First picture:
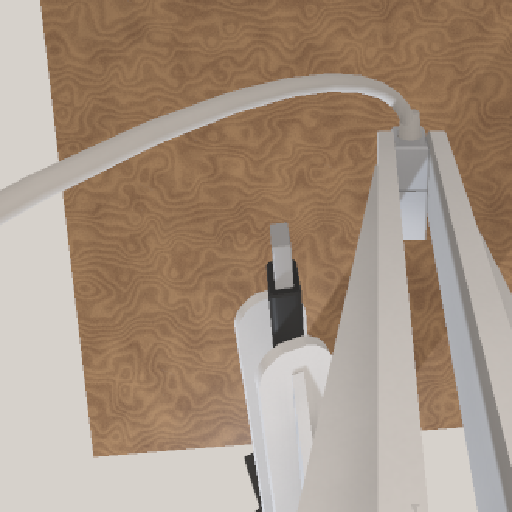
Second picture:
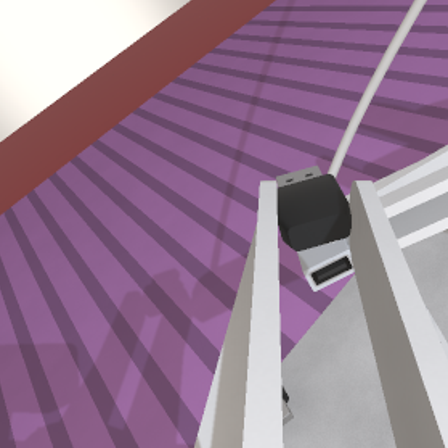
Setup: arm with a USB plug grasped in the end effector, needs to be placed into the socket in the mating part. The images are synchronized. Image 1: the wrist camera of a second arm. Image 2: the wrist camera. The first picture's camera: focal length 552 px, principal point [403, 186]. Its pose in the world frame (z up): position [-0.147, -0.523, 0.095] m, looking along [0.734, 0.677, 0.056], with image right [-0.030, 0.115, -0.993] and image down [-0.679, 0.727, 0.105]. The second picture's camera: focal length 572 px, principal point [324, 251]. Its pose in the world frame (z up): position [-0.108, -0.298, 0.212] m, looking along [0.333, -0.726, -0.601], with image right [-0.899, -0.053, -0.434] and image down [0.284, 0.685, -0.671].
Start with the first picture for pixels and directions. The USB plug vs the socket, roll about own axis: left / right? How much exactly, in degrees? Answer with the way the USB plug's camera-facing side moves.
12 degrees right
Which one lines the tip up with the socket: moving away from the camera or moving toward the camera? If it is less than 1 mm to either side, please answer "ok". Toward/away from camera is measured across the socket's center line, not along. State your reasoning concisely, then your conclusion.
The first picture: tip at [279, 234], socket at [407, 225]
The second picture: tip at [298, 178], socket at [331, 270]
Let g be the gap along the axis, d the offset away from the first picture's camera, and s the offset to the right in the first picture
s ≈ -31.7 mm
In the first picture it looks 3.1 mm out along the axis: 0.88 g - 0.47 d - 0.06 s = 3.1
In the second picture it looks 0.6 mm across the axis (right is positive): -1.0 d + 0.05 s = 0.6
Solving: g = 0.2 mm, d = -2.2 mm
=> away
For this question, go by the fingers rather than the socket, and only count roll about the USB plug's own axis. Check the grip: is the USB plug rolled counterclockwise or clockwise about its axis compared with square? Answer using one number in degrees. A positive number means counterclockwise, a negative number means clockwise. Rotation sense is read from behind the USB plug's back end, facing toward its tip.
+14
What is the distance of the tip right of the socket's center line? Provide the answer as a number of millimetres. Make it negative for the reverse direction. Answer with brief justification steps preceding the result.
Tip at [279, 234], socket at [407, 225]
Gap along the axis ≈ 0.2 mm
Pushed straight in, it lands at [279, 233]
Its miss has a component of 127.4 px left
Scale that way ≈ 4.02 px/mm
Offset = 127.4 / 4.02 = 31.7 mm
=> -31.7
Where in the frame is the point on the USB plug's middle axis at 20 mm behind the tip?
[284, 301]
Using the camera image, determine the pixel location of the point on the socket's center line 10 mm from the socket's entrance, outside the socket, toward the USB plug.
[406, 259]
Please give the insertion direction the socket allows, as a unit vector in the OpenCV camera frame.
[0.02, -0.91, -0.41]
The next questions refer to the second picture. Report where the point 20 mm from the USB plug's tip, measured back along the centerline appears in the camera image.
[309, 206]
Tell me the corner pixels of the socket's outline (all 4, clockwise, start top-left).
[309, 273], [346, 255], [352, 267], [316, 285]
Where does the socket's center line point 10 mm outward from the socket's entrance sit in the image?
[338, 287]
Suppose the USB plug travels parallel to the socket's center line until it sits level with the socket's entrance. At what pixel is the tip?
[298, 178]
